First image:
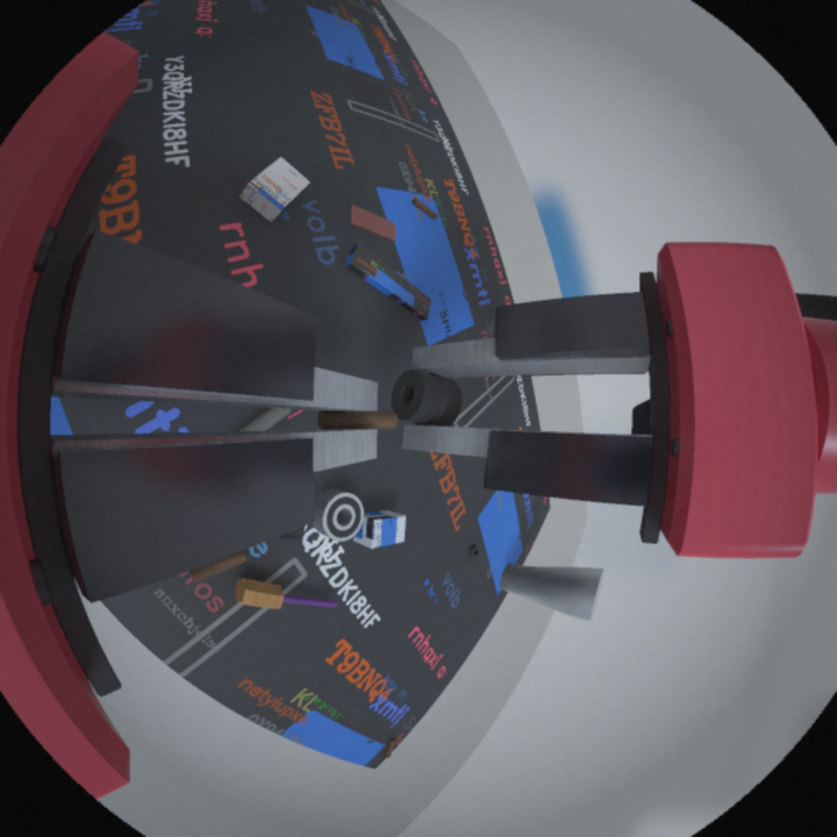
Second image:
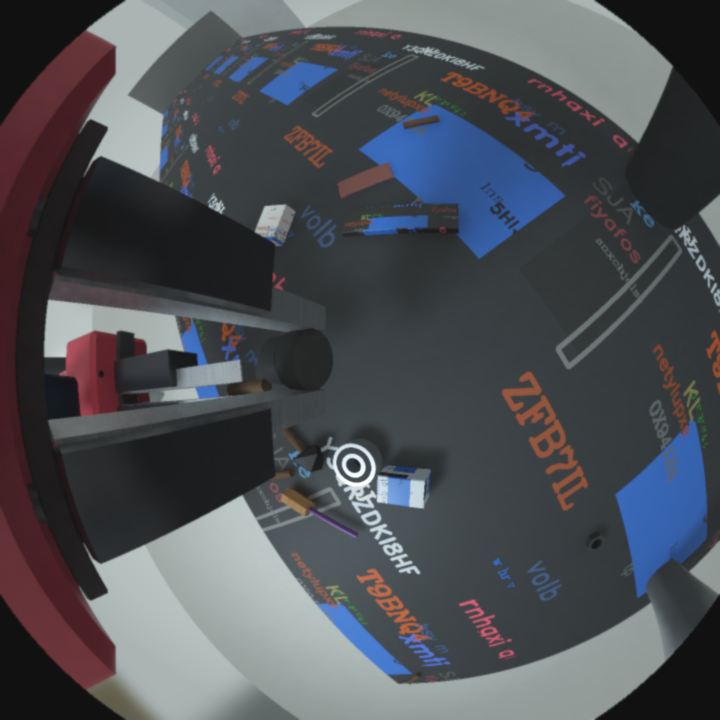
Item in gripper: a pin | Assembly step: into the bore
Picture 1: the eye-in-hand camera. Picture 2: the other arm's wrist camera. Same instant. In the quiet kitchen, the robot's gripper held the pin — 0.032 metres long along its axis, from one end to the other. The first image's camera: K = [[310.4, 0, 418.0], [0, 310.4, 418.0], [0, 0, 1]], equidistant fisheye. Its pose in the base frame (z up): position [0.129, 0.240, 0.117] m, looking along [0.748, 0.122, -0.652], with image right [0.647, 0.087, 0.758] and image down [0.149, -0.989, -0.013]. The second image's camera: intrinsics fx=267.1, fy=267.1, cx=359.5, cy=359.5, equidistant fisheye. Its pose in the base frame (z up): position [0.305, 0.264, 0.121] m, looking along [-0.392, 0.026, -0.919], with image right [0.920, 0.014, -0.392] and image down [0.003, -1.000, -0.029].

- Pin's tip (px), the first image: x=392, y=419
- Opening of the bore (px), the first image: x=406, y=394
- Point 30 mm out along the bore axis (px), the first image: x=347, y=378
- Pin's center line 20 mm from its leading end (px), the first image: x=349, y=419
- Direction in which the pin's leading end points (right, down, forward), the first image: [0.74, 0.00, 0.68]
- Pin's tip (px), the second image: x=266, y=385
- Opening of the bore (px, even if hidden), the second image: x=277, y=360
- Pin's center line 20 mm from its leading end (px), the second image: x=243, y=388
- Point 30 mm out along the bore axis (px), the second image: x=240, y=360
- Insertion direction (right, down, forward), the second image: [0.87, 0.00, -0.48]
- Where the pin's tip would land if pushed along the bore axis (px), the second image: x=276, y=386
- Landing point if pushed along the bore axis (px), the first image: x=404, y=422
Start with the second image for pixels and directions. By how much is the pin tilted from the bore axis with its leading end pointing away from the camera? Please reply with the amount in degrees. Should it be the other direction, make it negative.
-1
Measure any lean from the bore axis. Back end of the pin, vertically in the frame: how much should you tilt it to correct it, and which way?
8°, up
